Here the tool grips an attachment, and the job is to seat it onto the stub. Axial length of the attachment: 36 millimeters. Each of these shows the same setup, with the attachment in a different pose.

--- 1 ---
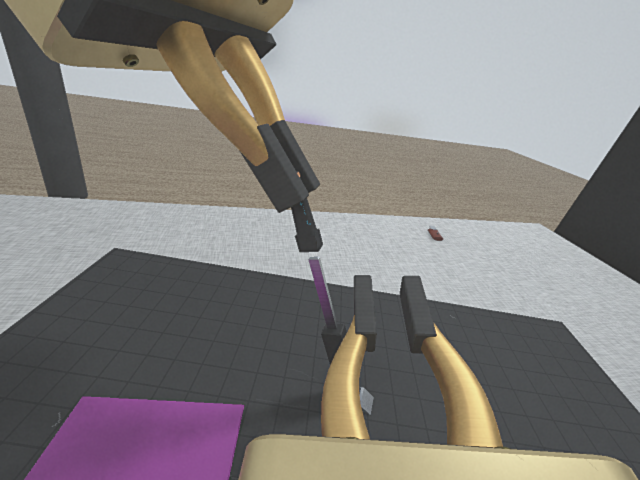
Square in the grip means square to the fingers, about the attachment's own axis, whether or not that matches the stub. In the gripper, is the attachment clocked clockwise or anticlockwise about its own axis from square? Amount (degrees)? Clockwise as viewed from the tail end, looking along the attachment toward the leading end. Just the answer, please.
0 degrees
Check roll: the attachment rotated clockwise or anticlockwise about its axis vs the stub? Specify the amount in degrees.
0 degrees

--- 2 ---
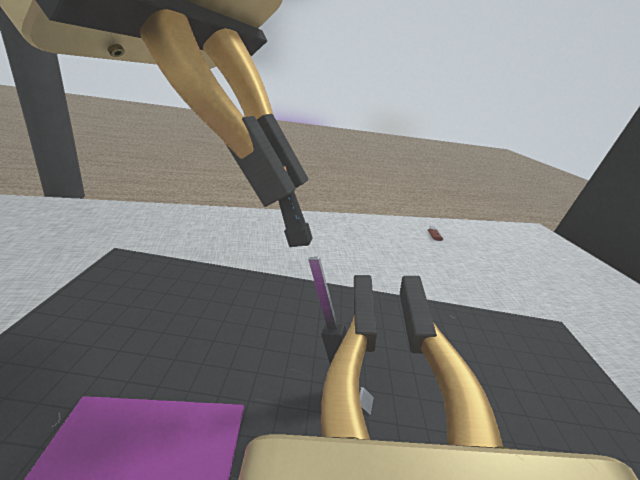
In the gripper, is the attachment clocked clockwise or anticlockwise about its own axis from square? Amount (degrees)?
4 degrees anticlockwise
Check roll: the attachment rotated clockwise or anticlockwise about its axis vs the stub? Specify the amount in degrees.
4 degrees anticlockwise

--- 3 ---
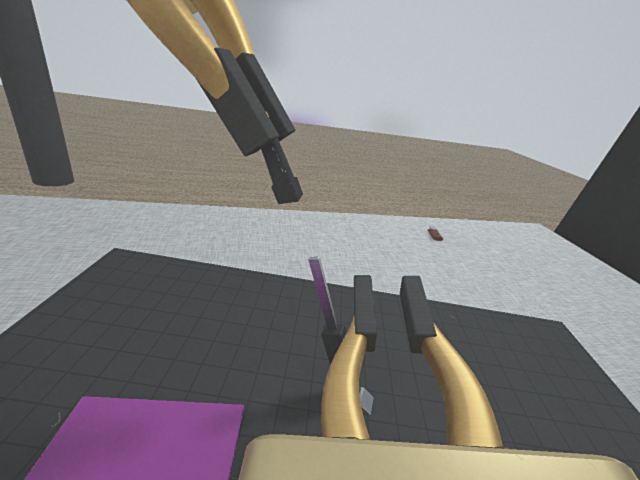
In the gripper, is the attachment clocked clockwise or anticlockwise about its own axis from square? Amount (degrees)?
0 degrees
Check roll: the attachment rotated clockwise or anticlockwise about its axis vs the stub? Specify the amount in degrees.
0 degrees

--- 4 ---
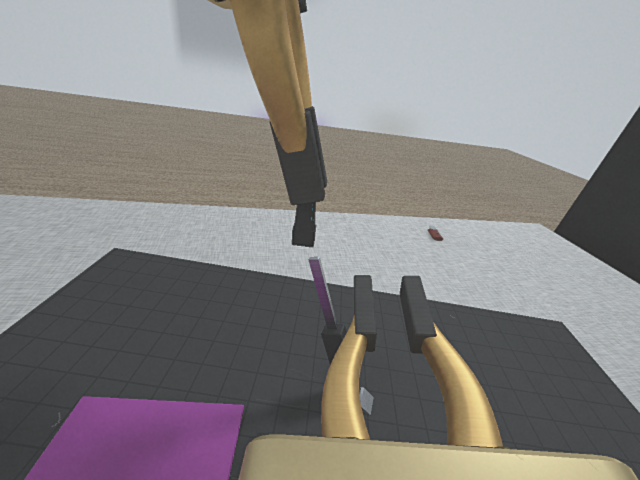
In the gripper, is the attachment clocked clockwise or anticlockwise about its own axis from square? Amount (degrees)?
0 degrees
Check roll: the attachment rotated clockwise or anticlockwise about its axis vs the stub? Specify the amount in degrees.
14 degrees anticlockwise

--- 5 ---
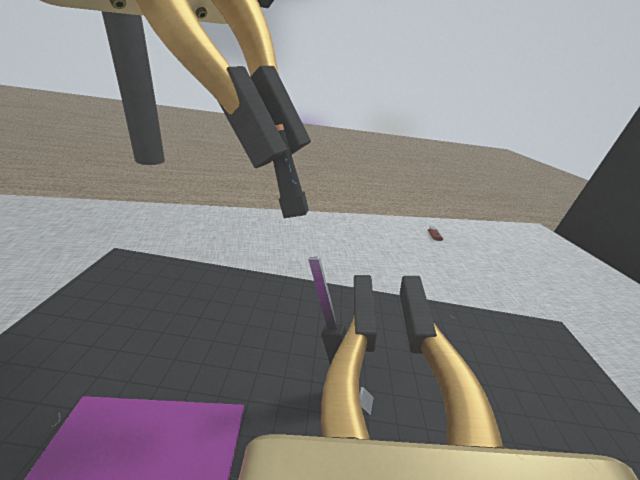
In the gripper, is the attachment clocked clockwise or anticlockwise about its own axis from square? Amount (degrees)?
26 degrees anticlockwise
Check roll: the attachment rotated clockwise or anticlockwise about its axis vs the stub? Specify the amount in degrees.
11 degrees anticlockwise

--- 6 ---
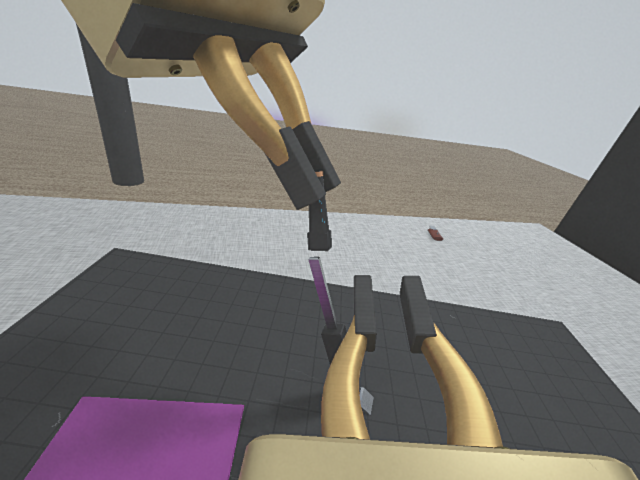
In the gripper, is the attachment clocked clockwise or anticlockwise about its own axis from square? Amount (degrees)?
10 degrees anticlockwise
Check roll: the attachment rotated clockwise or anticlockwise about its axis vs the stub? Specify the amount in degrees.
2 degrees anticlockwise

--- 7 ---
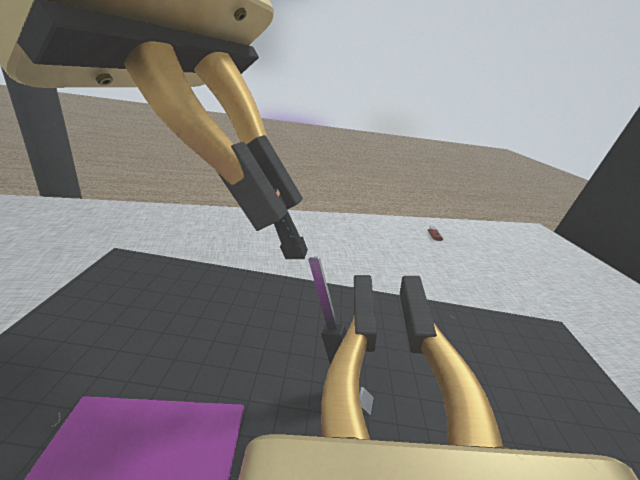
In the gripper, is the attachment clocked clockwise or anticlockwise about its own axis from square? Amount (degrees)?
3 degrees anticlockwise
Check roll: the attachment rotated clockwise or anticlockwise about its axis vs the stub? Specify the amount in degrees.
2 degrees anticlockwise

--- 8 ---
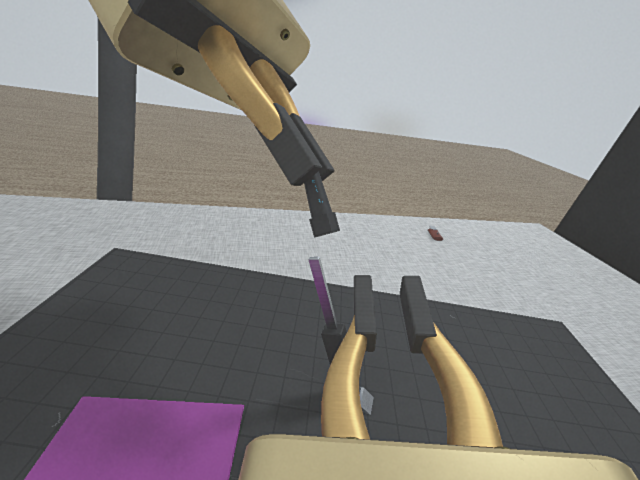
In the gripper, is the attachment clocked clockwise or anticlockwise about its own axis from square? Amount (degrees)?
12 degrees clockwise
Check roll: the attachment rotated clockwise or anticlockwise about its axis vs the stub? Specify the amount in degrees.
12 degrees clockwise
